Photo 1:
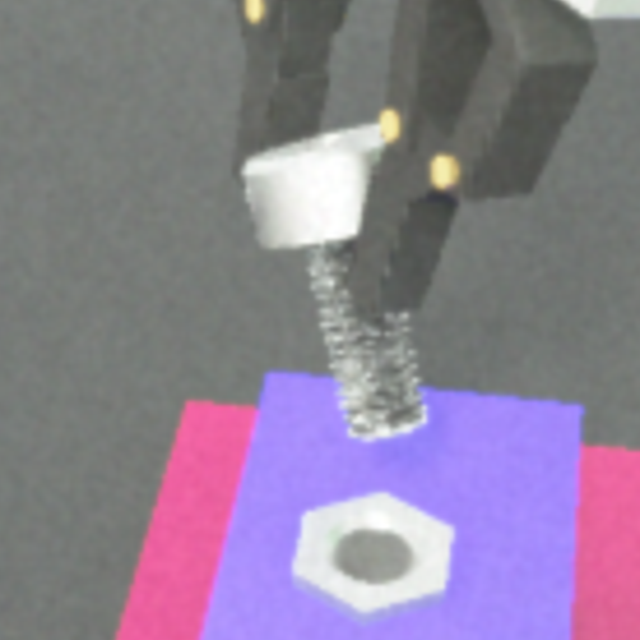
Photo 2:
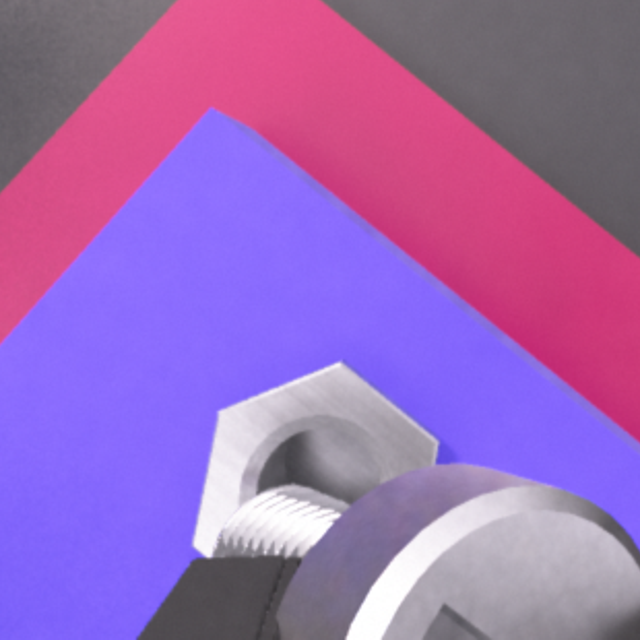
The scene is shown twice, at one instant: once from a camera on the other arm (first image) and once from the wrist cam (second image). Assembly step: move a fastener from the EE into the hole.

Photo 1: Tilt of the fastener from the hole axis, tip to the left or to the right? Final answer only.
Right
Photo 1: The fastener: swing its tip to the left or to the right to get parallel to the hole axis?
Left
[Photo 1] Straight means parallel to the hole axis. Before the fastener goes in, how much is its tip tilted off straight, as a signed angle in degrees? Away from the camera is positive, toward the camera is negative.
-25°
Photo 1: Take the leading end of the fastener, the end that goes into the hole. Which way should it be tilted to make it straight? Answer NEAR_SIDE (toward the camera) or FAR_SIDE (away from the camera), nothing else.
FAR_SIDE
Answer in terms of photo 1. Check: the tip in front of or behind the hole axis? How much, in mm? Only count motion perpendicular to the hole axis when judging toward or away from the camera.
Behind, 0.4 mm
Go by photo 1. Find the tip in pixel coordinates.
(387, 427)
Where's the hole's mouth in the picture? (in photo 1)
(374, 548)
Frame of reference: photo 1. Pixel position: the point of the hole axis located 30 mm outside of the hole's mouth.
(382, 433)
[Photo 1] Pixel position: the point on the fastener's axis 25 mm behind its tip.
(358, 296)
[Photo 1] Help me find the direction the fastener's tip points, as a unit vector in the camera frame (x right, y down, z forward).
[0.22, 0.89, 0.41]
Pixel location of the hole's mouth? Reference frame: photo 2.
(316, 493)
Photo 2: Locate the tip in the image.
(277, 559)
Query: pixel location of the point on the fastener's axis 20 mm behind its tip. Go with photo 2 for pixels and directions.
(350, 601)
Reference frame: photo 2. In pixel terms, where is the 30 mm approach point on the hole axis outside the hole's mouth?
(280, 547)
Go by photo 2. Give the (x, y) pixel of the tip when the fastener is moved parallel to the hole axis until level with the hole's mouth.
(315, 500)
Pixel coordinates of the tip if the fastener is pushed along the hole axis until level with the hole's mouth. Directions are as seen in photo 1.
(378, 547)
